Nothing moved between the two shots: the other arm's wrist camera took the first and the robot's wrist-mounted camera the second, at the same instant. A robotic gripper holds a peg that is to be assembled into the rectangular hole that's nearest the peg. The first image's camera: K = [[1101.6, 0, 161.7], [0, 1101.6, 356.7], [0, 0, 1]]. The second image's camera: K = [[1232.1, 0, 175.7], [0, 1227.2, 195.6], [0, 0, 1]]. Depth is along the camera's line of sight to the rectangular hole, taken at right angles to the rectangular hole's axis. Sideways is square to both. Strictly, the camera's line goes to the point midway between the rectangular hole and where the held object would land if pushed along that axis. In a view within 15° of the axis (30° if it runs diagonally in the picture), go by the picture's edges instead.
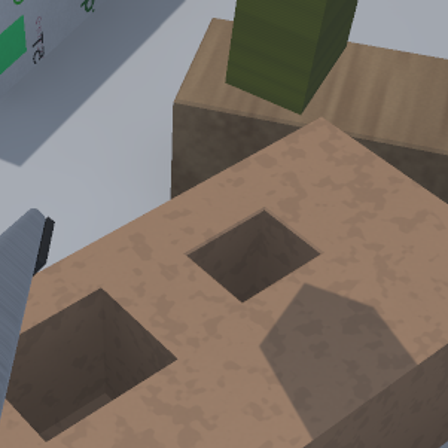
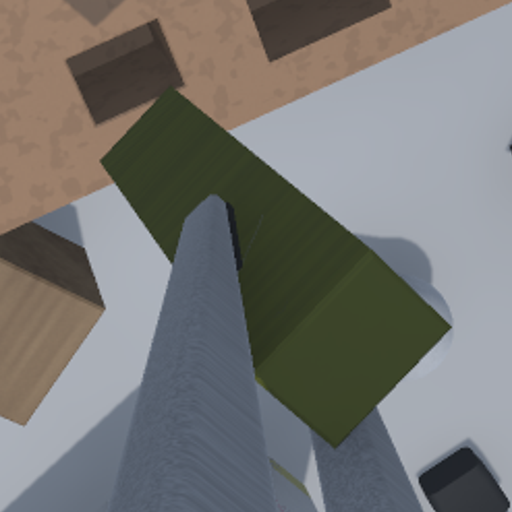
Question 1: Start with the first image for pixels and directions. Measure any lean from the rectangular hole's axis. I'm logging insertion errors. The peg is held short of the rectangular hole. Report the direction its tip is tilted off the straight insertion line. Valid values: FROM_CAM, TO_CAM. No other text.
FROM_CAM
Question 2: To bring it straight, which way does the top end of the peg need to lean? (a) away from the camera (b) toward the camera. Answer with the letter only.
a
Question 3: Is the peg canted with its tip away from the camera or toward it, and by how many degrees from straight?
Tip away from the camera, 8°
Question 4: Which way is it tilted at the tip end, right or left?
left
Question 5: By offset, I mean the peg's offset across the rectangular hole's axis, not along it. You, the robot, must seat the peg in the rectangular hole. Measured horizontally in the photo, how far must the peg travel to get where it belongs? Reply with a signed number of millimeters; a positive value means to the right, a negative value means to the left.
-2 mm
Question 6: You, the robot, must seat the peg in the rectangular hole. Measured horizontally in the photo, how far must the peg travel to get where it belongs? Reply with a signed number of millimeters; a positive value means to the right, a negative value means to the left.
-2 mm
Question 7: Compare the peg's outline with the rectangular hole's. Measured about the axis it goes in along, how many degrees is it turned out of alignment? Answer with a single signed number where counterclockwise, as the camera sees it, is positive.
+22 degrees
